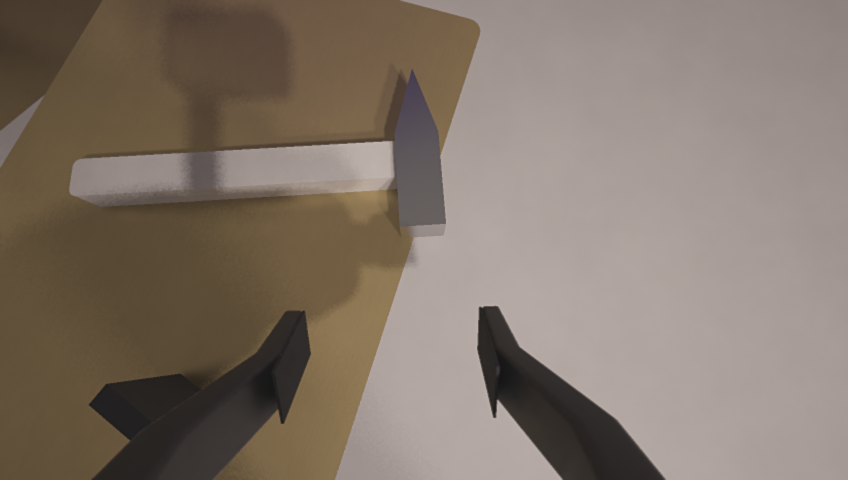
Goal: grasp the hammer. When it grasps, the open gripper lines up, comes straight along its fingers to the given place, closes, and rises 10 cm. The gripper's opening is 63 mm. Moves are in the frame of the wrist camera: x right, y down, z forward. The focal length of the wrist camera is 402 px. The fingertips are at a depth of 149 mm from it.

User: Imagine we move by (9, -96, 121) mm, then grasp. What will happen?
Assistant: The fingers miss it, and close on air.
